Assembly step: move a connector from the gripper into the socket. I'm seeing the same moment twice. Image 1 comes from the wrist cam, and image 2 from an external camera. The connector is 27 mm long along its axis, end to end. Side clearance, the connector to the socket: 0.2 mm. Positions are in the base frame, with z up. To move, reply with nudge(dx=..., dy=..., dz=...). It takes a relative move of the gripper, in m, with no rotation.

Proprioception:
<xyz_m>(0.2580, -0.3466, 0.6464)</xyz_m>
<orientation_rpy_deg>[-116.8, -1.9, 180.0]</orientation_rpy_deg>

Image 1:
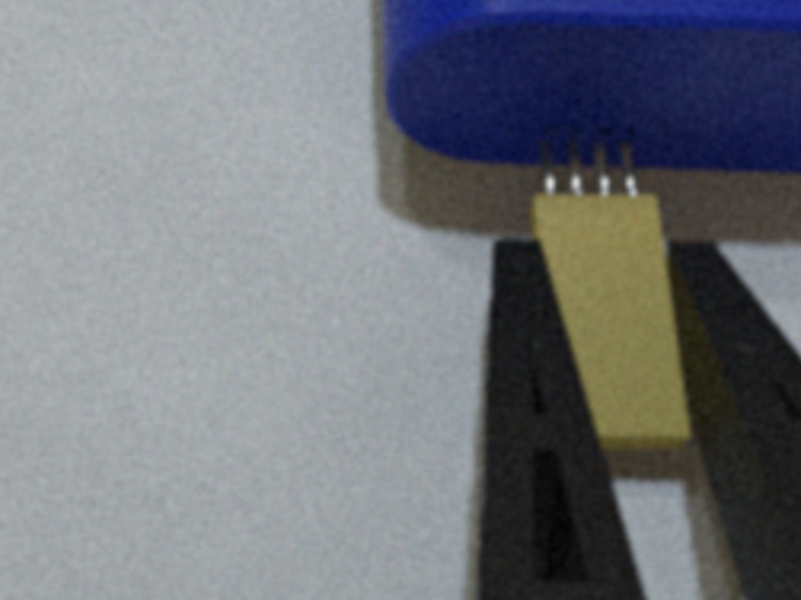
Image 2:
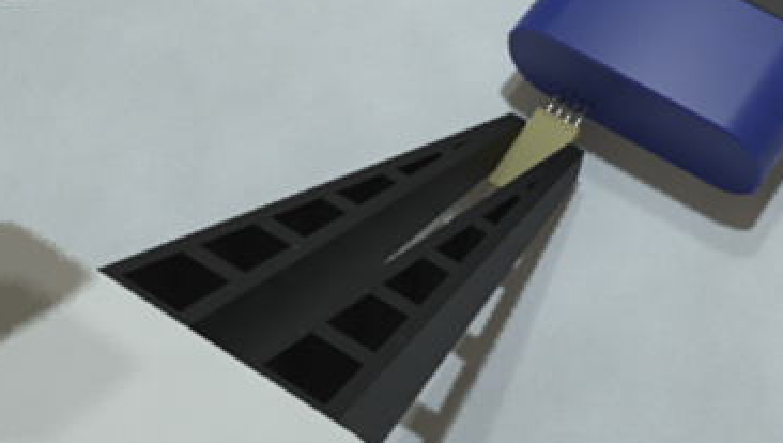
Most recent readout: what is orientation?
[-116.8, -1.9, 180.0]
